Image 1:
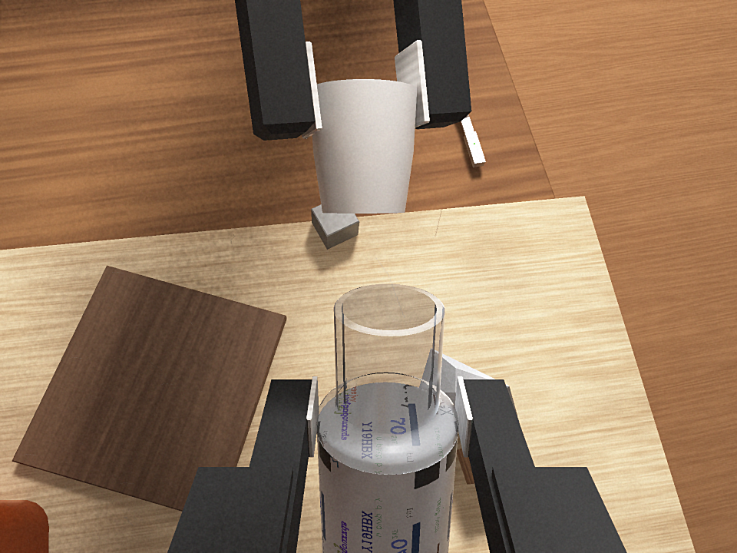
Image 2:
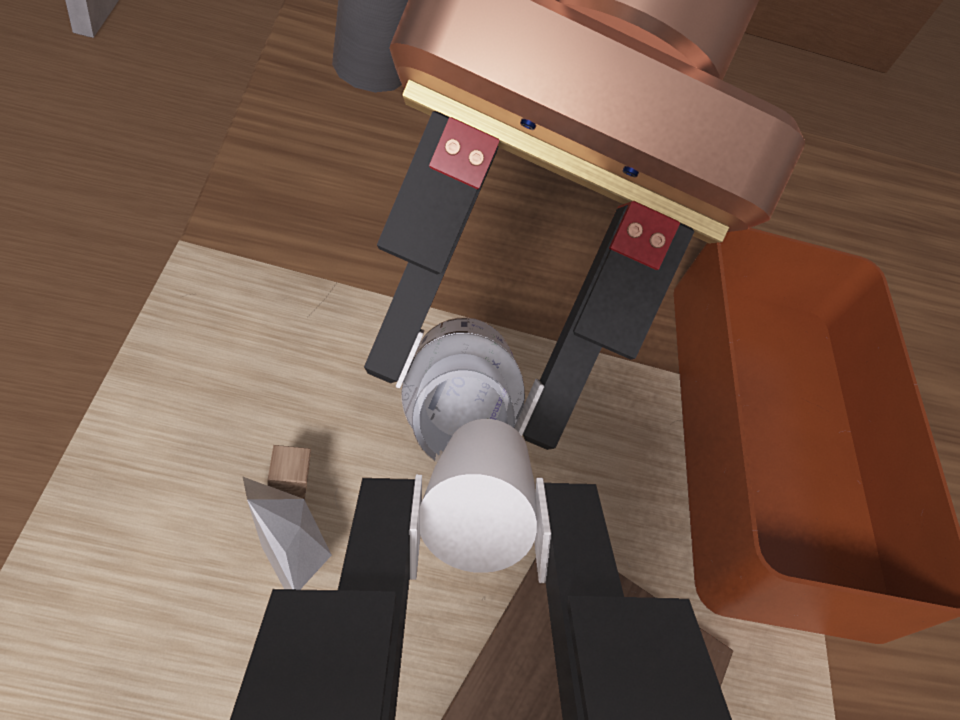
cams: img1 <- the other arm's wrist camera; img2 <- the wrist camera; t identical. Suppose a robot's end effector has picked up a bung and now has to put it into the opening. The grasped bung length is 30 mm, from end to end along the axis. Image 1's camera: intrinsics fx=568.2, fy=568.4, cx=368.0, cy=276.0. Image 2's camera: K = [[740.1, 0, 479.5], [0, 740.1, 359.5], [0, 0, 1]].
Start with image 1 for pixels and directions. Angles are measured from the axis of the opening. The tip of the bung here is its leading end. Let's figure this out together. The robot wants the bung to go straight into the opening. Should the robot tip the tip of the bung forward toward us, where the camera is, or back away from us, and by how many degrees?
Back away from us, 16.9 degrees.
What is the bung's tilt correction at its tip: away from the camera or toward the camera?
The tip needs 16.9° away from the camera.
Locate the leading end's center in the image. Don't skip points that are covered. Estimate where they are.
[363, 212]
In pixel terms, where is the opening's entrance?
[389, 306]
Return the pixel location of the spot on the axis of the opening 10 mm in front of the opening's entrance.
[389, 273]
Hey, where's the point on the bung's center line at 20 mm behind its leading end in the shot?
[363, 132]
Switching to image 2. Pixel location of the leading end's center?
[487, 454]
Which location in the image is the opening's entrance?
[463, 420]
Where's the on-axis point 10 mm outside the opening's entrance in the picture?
[463, 428]
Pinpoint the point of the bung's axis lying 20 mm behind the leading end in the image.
[480, 498]
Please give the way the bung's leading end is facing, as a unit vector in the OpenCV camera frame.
[0.09, -0.41, 0.91]
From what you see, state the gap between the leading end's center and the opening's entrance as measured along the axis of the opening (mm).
27.1
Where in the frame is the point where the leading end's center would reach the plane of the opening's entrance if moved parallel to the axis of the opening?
[484, 429]
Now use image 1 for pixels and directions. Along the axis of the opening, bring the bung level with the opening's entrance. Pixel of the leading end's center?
[364, 306]
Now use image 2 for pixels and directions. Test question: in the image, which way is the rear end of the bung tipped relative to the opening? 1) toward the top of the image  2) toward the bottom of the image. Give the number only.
2
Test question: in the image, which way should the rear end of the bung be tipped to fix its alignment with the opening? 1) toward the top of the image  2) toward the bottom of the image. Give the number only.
1
